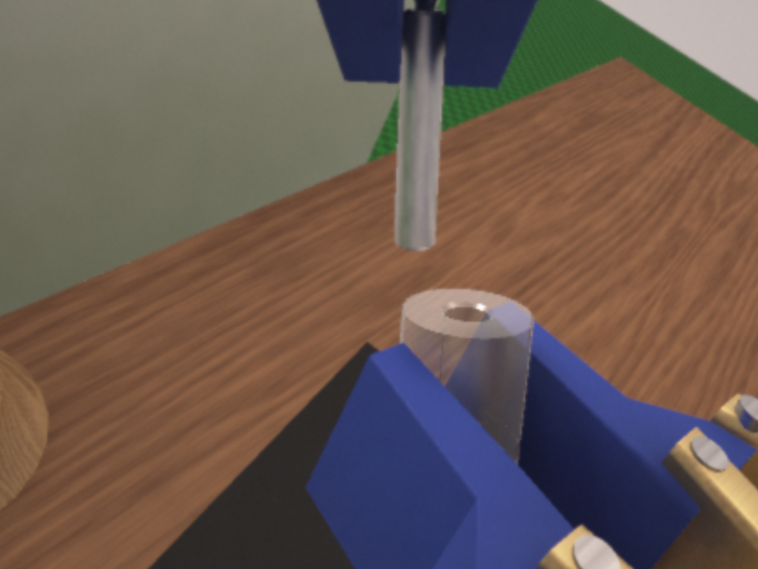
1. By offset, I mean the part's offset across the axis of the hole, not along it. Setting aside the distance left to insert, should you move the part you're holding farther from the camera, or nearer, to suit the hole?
Farther
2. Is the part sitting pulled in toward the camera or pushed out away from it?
Pulled in toward the camera, 6.5 mm.
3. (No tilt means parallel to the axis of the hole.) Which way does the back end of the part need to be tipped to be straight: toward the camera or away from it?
The back end needs to be tipped away from the camera.
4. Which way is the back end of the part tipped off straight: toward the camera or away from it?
The back end is tipped toward the camera.
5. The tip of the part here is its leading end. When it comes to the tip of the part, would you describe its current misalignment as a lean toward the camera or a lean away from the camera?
Away
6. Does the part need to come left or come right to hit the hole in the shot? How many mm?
Right, 6.6 mm
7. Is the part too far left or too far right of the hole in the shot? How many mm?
Left, 6.6 mm
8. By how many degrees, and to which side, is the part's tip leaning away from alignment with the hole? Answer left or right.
2 degrees, right
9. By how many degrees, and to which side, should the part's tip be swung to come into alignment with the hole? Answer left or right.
2 degrees, left
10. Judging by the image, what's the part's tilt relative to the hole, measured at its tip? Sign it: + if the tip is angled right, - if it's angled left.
2°
